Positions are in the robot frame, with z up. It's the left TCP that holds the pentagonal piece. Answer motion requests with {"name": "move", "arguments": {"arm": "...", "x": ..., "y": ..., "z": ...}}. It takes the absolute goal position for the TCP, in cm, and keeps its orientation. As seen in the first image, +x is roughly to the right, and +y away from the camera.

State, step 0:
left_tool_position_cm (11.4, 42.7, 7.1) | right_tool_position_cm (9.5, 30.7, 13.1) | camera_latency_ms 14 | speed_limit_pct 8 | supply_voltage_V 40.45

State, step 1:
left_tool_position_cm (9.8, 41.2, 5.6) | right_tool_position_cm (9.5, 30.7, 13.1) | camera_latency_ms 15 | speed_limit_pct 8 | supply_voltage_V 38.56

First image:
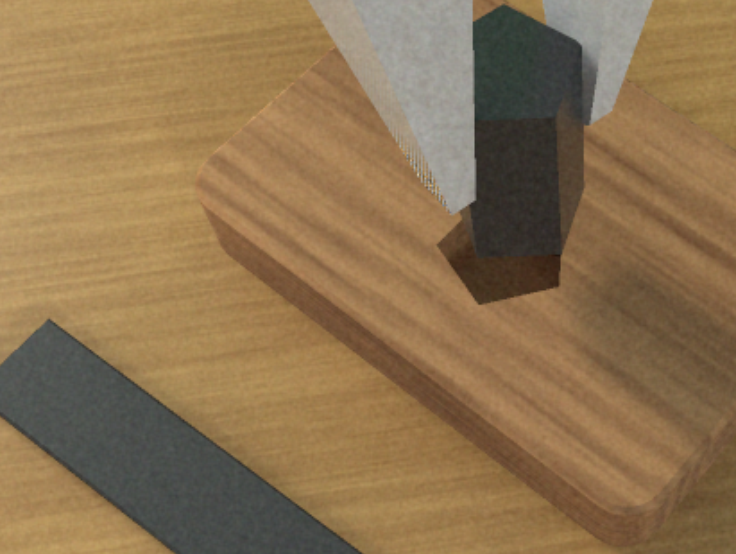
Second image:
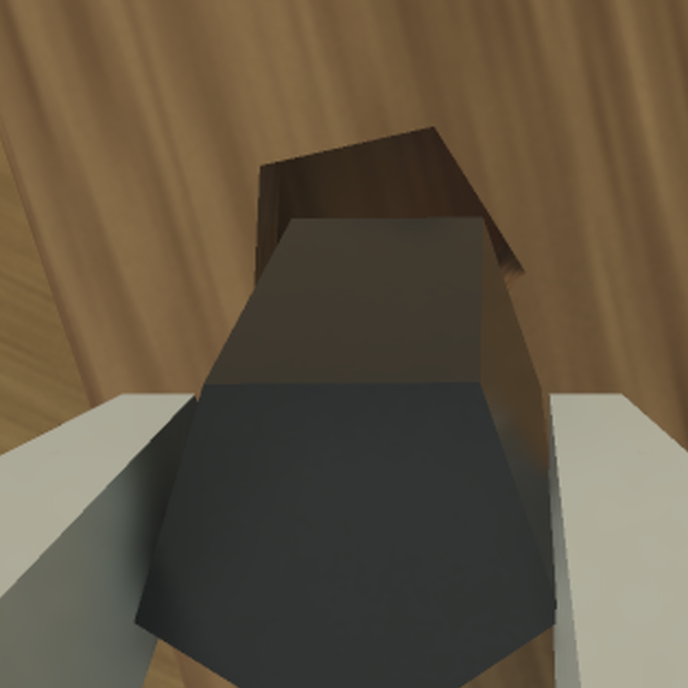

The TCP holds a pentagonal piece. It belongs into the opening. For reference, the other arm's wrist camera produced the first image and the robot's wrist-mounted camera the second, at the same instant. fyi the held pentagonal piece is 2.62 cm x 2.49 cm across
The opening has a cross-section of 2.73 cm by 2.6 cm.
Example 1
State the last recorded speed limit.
8%
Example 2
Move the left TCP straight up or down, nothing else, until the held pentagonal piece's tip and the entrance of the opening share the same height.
{"name": "move", "arguments": {"arm": "left", "x": 9.8, "y": 41.2, "z": 4.0}}
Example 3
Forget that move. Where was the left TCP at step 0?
(11.4, 42.7, 7.1)
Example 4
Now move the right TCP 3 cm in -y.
{"name": "move", "arguments": {"arm": "right", "x": 9.5, "y": 27.7, "z": 13.1}}
